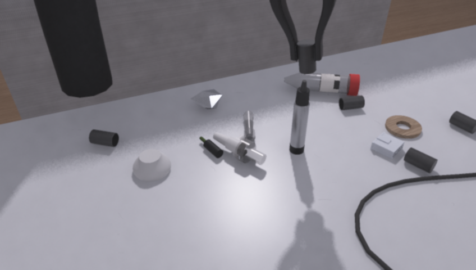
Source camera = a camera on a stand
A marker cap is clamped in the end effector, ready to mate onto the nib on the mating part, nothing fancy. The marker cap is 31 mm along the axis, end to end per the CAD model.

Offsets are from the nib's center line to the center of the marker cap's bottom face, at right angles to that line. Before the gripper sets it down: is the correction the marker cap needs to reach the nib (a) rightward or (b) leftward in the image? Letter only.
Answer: b

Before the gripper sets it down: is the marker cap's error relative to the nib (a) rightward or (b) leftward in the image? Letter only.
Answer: a

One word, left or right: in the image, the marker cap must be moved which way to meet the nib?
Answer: left

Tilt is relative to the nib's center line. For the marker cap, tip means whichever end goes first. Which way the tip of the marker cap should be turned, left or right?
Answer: It should be turned to the left.

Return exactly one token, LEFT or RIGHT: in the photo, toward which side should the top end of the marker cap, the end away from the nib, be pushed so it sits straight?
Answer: RIGHT

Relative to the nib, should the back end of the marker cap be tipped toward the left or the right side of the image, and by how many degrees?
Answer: Toward the right side, 9 degrees
